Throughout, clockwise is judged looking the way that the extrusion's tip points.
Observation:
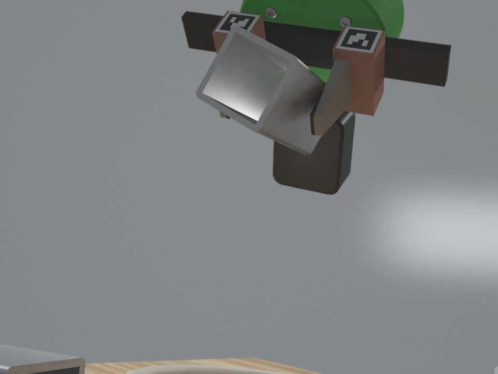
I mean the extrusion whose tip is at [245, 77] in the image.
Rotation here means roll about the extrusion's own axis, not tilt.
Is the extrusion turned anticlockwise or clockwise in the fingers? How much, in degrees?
18 degrees anticlockwise
